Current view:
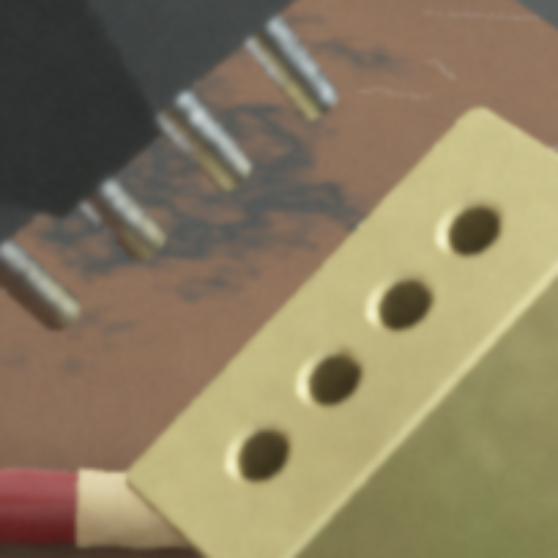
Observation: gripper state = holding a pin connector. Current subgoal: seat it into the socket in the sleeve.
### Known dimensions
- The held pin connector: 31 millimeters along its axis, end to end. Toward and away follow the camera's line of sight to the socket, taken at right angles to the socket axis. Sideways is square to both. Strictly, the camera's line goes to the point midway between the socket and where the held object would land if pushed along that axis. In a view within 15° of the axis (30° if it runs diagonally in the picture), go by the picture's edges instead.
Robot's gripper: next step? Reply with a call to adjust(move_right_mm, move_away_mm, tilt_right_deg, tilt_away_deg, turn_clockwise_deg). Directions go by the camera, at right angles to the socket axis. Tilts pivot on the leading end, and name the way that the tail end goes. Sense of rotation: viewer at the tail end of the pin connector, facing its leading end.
adjust(4.0, -5.4, 2, 0, -12)
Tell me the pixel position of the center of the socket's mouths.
(366, 339)
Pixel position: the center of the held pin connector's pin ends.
(188, 207)
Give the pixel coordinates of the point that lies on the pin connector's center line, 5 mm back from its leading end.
(153, 169)
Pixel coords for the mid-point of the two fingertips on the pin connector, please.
(43, 76)
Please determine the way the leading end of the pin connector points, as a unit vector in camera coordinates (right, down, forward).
[0.43, 0.45, 0.79]
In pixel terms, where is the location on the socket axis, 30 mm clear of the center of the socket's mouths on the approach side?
(186, 111)
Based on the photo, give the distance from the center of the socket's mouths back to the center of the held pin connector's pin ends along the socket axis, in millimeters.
17.8
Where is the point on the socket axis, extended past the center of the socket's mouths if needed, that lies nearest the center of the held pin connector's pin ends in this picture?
(266, 213)
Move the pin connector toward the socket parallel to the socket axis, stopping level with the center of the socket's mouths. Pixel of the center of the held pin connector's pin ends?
(292, 330)
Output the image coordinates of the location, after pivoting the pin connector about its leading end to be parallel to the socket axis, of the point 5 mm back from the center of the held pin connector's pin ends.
(155, 167)
